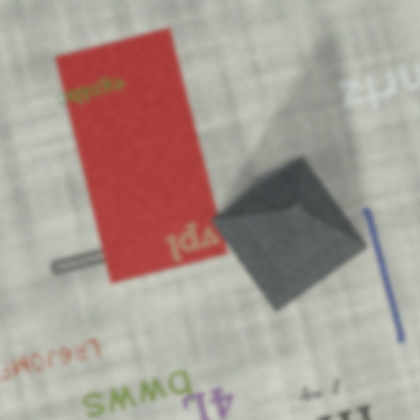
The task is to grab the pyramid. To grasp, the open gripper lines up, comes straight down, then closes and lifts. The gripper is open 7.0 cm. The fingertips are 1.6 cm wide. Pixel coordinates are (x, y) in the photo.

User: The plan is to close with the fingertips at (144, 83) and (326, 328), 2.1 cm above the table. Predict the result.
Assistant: It's held firmly, and lifts cleanly.
